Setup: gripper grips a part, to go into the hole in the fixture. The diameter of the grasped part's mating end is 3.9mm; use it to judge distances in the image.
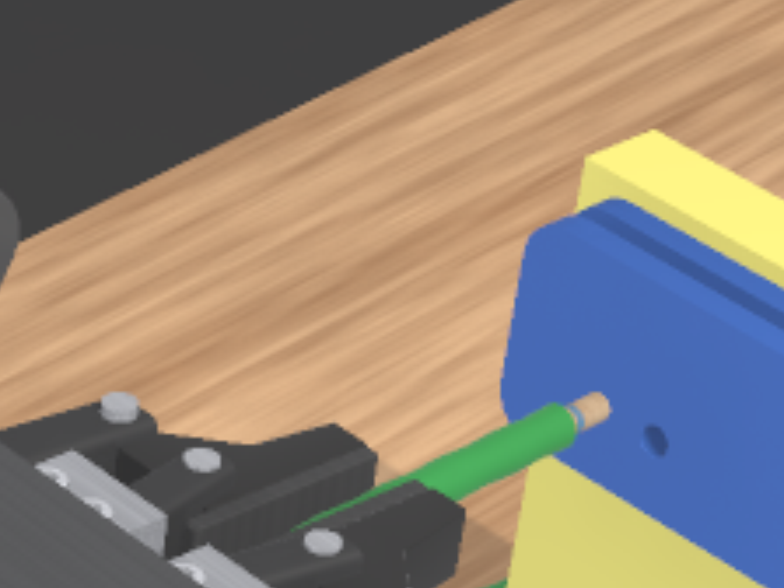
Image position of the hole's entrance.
(654, 441)

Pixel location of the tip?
(598, 406)

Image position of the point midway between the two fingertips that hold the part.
(393, 498)

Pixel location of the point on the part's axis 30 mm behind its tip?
(437, 484)

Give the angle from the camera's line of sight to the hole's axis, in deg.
46 deg

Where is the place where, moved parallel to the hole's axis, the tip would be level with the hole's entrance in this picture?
(646, 384)

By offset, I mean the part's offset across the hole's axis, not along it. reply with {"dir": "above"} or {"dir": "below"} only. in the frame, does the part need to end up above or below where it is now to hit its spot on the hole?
{"dir": "below"}

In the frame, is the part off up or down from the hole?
up

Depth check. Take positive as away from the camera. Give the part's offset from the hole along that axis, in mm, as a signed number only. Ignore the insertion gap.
-3

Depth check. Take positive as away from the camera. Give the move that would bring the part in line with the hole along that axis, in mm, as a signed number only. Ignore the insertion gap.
+3

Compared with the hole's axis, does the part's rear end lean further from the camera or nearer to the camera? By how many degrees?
nearer, 1 deg

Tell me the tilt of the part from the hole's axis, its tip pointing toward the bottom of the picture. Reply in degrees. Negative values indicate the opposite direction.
-1
